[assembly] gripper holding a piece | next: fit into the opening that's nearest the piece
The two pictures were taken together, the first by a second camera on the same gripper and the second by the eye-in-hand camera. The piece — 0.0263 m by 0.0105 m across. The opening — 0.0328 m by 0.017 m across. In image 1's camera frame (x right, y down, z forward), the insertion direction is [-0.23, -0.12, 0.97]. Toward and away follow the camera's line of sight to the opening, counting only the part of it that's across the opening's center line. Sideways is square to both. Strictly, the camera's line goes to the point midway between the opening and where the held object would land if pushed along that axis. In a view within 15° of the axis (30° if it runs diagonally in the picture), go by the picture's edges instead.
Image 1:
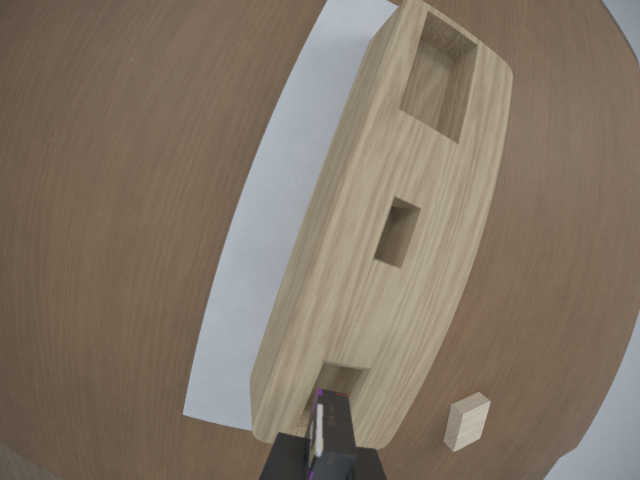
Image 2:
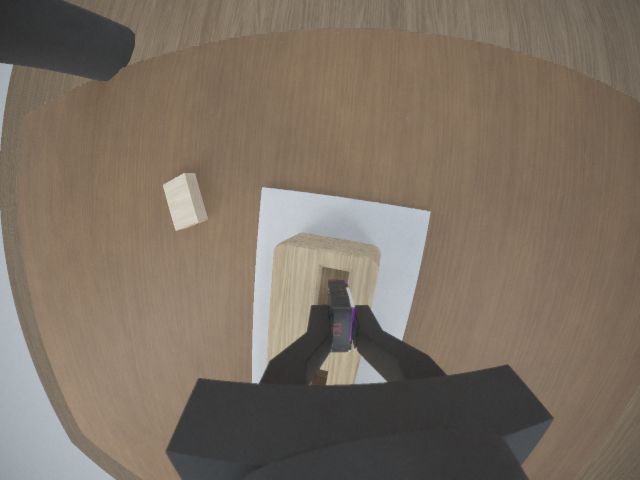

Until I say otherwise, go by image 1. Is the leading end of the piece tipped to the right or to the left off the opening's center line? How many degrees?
11 degrees right
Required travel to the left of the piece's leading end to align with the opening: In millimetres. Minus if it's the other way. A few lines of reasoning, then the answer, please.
Leading end at (324, 419), opening at (329, 402)
Gap along the axis ≈ 9.4 mm
Pushed straight in, it lands at (318, 404)
Its miss has a component of 11.4 px to the left
Scale that way ≈ 2.56 px/mm
Offset = 11.4 / 2.56 = 4.5 mm
Final answer: -4.5
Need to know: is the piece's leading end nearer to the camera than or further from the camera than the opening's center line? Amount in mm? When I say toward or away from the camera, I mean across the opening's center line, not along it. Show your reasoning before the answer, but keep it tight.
Image 1: leading end at (324, 419), opening at (329, 402)
Image 2: leading end at (336, 299), opening at (331, 294)
Let g be the gap along the axis, d the offset away from image 1's camera, and s the offset to the right in image 1
s ≈ -4.4 mm
In image 1 it looks 5.0 mm out along the axis: 0.66 g + 0.75 d + 0.02 s = 5.0
In image 2 it looks 1.3 mm out along the axis: 0.41 g - 0.51 d + 0.76 s = 1.3
Solving: g = 9.4 mm, d = -1.5 mm
Final answer: 1.5 mm nearer
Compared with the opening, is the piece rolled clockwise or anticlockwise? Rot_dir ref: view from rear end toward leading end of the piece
anticlockwise
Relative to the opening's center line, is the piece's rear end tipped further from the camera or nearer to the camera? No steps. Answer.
nearer
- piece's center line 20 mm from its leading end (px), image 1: (323, 454)
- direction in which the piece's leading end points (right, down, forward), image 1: [0.02, 0.00, 1.00]
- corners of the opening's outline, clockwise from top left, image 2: (321, 267), (349, 272), (341, 320), (315, 315)
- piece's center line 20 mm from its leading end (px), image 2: (339, 316)
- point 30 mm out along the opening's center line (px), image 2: (320, 314)
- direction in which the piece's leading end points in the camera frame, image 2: [-0.03, -0.26, 0.96]
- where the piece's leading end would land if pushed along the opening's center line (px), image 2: (339, 294)
